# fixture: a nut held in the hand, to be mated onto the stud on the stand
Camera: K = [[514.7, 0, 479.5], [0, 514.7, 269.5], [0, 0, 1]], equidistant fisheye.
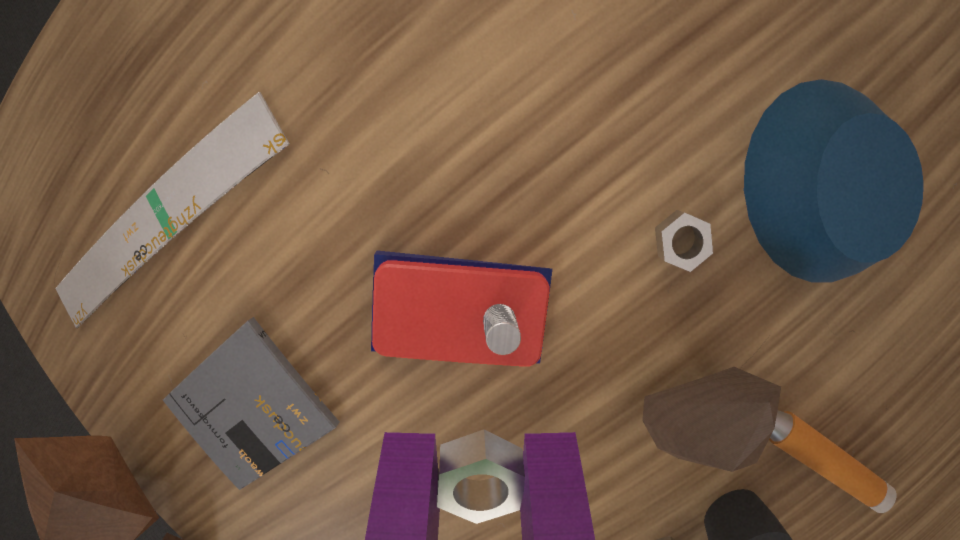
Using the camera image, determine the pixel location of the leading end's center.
(479,462)

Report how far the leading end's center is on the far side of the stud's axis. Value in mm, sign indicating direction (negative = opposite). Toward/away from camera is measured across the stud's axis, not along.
8.0

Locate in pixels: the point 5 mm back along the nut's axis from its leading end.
(480,480)

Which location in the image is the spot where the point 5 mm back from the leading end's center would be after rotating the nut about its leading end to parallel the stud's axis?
(480,477)

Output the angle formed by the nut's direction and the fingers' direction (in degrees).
6°

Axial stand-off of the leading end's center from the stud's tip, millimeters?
45.5 mm

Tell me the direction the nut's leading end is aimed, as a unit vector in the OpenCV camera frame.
[-0.03, -0.39, 0.92]

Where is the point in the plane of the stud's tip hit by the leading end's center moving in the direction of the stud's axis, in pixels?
(473,369)

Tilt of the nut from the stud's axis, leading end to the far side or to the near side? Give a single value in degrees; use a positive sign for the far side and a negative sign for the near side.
-9

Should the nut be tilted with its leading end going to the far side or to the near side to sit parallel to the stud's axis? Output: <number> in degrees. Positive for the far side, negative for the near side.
9

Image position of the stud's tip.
(503,339)
